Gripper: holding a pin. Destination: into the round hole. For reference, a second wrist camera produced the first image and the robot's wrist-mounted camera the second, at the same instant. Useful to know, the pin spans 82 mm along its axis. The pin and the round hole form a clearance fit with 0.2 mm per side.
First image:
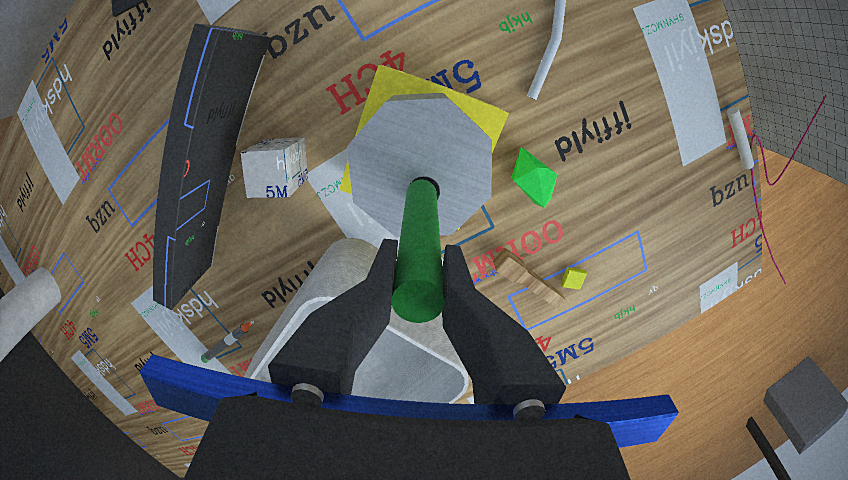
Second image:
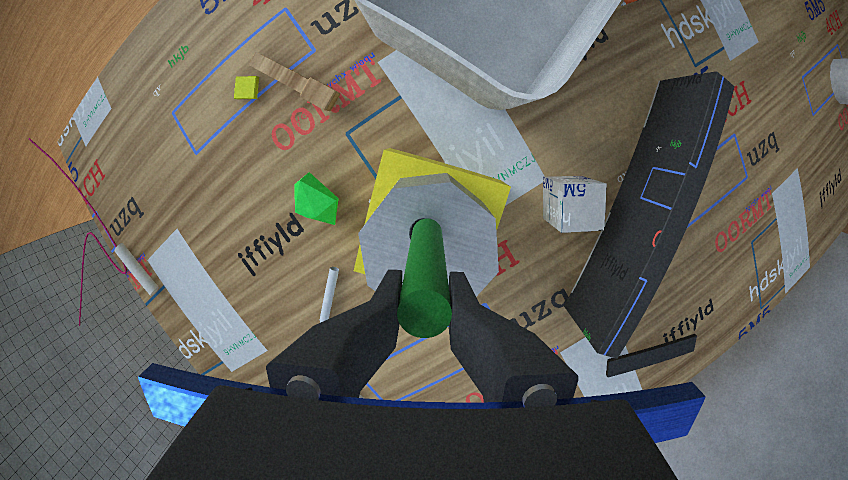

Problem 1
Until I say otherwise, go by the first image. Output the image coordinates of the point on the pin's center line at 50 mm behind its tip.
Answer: [419, 244]

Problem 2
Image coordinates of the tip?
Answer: [421, 193]

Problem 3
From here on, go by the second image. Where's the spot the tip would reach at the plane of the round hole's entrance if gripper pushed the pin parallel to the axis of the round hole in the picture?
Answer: [427, 232]

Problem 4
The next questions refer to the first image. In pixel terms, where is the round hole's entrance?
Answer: [423, 191]

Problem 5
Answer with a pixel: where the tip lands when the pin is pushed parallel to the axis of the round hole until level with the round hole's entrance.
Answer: [421, 192]

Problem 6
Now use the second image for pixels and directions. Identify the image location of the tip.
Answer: [427, 232]

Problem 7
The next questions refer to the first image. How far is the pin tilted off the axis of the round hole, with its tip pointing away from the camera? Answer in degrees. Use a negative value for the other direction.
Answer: -1

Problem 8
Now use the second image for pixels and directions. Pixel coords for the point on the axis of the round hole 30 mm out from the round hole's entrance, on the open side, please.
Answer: [423, 253]

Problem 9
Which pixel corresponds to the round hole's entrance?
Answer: [425, 233]

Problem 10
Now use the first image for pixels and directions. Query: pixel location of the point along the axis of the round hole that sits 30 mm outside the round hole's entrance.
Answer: [423, 216]

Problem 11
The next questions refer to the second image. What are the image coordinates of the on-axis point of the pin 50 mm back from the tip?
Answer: [425, 270]

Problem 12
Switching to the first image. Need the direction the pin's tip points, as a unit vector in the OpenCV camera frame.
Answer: [0.01, -0.44, 0.90]
